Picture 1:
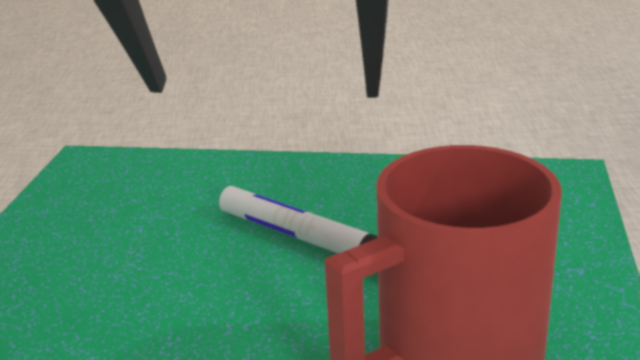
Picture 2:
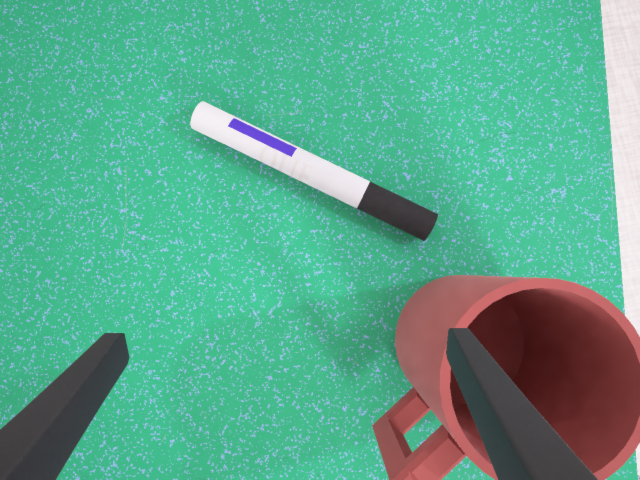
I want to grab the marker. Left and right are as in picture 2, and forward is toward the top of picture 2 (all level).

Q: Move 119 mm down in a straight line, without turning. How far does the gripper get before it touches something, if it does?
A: About 45 mm
